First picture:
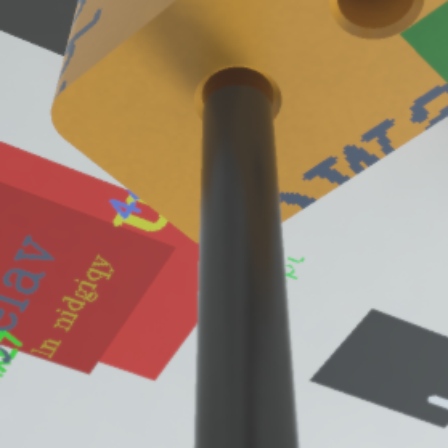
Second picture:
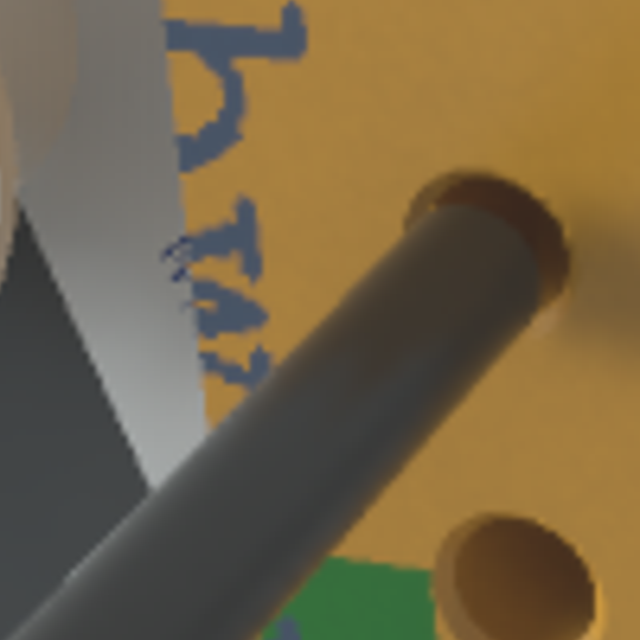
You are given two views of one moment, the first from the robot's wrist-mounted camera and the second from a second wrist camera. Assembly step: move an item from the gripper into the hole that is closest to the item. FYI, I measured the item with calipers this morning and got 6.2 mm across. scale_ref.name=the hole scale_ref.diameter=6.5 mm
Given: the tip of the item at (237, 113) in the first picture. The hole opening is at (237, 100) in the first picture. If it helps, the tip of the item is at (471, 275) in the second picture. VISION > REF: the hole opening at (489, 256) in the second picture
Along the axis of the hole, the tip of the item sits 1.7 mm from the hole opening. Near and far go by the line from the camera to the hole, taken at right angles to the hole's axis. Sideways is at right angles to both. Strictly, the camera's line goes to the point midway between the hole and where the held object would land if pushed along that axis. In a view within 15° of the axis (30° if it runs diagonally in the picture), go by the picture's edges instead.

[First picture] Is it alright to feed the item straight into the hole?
Yes. It's lined up and straight, so push it straight in.
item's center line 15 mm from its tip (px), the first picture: (241, 240)
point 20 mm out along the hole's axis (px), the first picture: (242, 274)
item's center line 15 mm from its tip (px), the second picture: (293, 468)
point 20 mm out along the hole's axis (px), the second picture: (250, 516)
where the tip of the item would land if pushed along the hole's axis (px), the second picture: (489, 255)
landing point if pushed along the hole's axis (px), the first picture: (237, 101)
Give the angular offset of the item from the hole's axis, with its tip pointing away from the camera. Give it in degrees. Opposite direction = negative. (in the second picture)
0
